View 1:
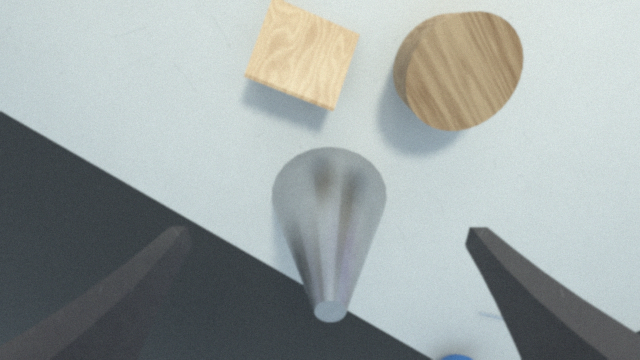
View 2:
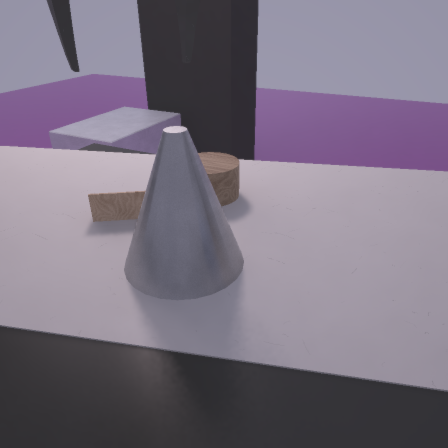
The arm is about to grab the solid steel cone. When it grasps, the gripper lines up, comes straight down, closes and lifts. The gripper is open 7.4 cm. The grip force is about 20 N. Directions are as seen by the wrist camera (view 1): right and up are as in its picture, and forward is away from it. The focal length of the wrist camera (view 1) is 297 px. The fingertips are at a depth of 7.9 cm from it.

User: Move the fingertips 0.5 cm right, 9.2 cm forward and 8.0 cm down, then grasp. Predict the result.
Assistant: The fingers miss it, and close on air.

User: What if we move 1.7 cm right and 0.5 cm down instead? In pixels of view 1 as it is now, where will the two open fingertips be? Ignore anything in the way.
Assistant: [251, 252] and [530, 253]

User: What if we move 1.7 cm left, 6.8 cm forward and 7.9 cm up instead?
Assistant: [215, 50] and [364, 48]

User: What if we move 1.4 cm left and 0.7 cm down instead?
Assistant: [136, 259] and [412, 260]

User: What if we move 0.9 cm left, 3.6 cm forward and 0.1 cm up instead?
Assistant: [206, 214] and [396, 214]

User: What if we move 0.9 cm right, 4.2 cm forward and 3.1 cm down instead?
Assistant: [256, 292] and [437, 293]

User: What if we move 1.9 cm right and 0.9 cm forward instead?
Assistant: [265, 227] and [515, 227]
